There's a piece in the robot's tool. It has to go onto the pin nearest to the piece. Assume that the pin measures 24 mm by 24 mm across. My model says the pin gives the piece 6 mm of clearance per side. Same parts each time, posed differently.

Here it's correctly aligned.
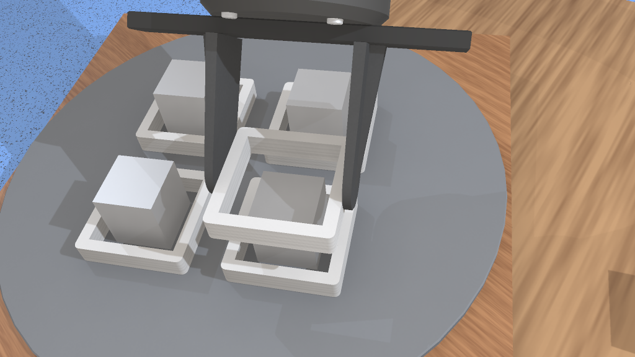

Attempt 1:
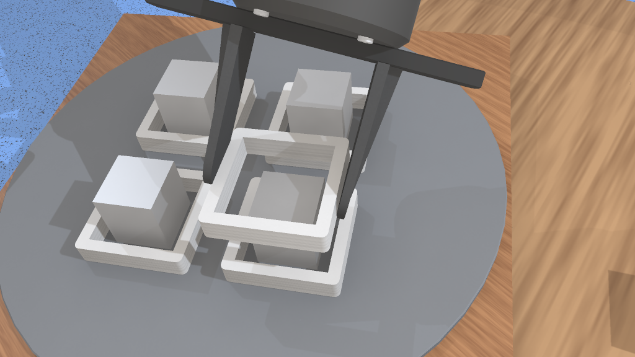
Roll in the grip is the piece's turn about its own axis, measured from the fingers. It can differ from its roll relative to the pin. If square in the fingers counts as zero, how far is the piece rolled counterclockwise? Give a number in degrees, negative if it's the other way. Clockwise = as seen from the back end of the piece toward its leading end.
1

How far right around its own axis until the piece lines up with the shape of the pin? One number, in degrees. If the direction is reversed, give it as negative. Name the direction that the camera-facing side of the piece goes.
0

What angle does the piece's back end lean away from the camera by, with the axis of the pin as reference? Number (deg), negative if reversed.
0

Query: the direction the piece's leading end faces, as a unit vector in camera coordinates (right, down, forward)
[0.08, 0.64, 0.77]

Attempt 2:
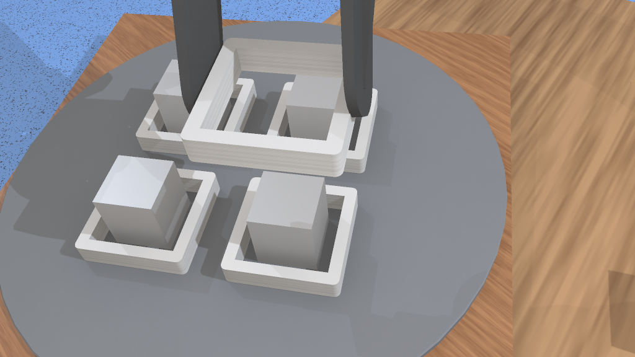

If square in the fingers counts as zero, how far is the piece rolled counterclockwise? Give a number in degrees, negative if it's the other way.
0

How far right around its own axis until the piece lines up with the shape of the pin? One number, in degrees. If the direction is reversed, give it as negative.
0

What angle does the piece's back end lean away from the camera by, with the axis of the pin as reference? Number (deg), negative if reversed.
0

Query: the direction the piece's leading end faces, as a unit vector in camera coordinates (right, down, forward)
[0.08, 0.63, 0.77]

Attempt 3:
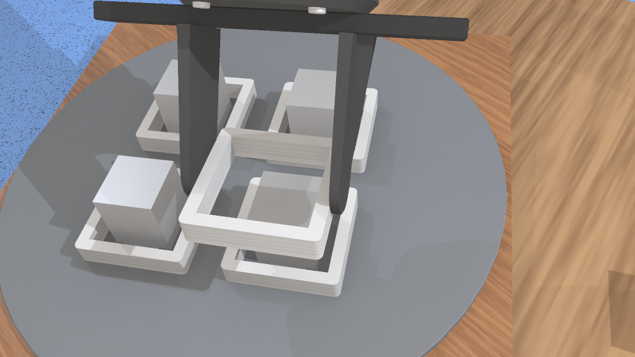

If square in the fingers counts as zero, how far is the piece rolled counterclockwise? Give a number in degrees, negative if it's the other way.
0

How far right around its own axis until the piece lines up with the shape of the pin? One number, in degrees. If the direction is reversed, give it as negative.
0

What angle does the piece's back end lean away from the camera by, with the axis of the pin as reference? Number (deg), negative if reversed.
4

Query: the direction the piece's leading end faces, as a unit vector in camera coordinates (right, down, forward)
[0.05, 0.69, 0.72]

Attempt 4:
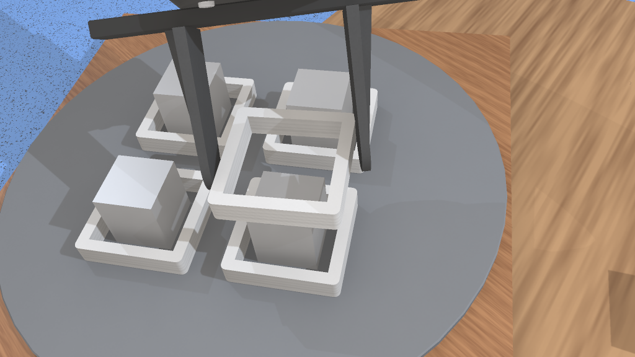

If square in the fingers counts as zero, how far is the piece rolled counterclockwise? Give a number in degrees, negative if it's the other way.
-14

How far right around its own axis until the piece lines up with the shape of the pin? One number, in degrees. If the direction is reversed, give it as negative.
-2

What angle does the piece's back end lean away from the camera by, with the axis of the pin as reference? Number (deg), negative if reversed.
-2

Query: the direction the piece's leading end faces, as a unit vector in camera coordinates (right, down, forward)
[0.09, 0.61, 0.79]

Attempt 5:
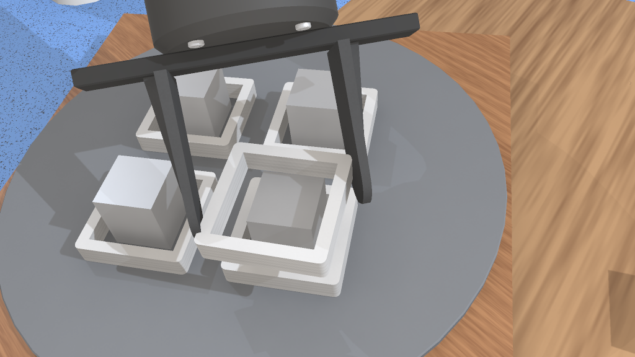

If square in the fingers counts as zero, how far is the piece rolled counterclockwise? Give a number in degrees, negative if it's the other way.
-26

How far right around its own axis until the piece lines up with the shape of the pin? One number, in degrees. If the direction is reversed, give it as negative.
2

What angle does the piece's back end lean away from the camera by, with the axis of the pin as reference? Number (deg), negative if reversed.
-1

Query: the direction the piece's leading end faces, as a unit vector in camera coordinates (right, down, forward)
[0.10, 0.61, 0.78]

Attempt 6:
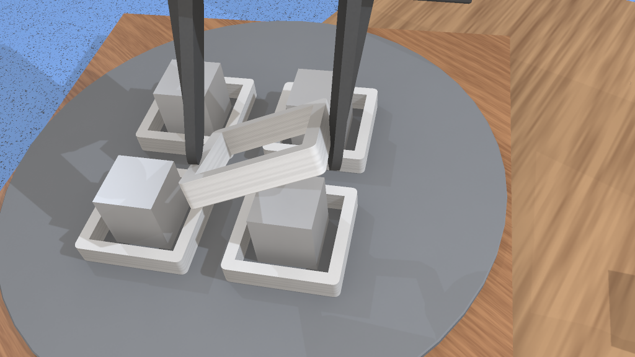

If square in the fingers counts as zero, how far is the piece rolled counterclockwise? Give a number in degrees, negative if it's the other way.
-9

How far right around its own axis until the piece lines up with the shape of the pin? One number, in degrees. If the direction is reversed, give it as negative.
-11

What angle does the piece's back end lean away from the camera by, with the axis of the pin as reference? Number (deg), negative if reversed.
27

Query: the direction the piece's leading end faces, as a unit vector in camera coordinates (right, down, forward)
[0.32, 0.86, 0.39]
